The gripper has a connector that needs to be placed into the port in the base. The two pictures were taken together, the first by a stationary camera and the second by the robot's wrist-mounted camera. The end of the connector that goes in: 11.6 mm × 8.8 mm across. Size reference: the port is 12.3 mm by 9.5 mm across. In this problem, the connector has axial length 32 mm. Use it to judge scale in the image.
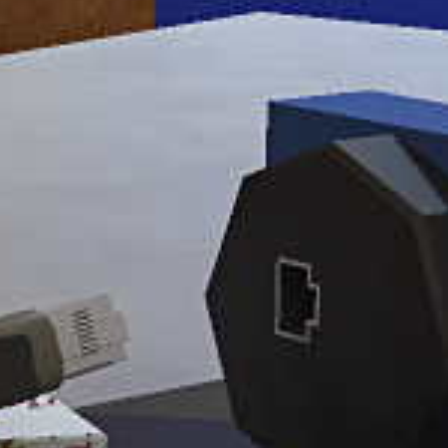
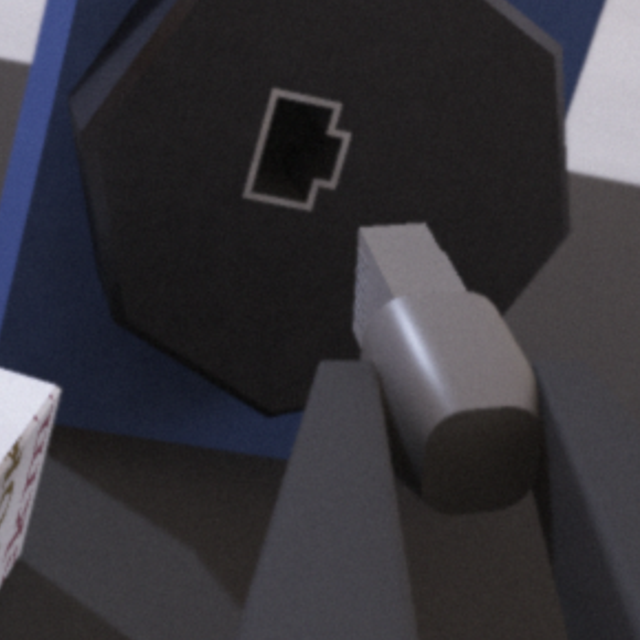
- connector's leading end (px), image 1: (106, 327)
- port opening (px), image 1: (293, 299)
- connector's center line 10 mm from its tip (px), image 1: (61, 342)
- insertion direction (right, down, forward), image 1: [0.78, -0.08, 0.62]
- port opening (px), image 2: (292, 150)
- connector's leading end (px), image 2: (387, 276)
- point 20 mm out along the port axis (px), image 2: (332, 204)
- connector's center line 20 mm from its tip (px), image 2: (442, 384)
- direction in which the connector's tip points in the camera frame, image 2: [-0.19, -0.53, 0.83]
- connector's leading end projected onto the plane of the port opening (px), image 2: (293, 149)
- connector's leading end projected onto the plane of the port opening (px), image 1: (293, 299)

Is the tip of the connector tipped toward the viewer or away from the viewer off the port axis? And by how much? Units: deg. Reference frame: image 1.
1° toward

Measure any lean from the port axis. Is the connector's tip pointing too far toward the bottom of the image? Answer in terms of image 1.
No

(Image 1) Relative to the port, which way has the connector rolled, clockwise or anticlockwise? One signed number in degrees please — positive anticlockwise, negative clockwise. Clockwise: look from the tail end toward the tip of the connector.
16

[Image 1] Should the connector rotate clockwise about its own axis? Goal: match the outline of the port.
yes
